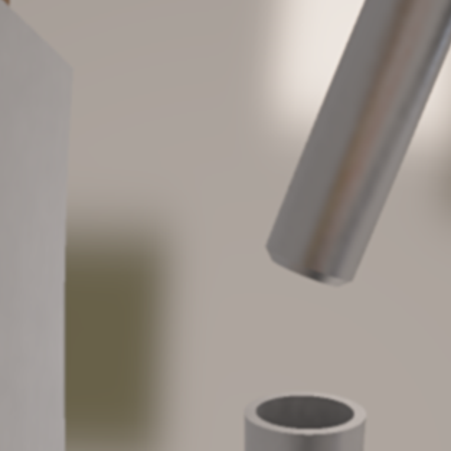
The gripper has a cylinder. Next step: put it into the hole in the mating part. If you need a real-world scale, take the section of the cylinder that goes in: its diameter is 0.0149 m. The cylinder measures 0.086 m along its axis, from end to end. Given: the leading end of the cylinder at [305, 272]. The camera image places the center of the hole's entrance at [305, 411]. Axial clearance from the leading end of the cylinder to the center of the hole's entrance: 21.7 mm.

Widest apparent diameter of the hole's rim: 99 px
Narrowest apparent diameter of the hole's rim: 34 px
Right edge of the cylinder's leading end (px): [339, 285]
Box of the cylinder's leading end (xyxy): [271, 258, 339, 286]
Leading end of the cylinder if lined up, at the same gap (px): [308, 277]
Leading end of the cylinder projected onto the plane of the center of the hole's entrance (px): [302, 400]
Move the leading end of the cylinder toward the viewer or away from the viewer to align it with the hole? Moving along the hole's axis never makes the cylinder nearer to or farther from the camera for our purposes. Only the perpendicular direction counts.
Toward
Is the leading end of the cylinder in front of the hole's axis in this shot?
No
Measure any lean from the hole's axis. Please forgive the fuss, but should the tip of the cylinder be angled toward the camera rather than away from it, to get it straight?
No
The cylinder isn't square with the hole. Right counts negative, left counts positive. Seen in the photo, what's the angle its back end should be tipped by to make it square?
20.5°
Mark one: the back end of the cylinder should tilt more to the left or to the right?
left
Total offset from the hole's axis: 5.2 mm
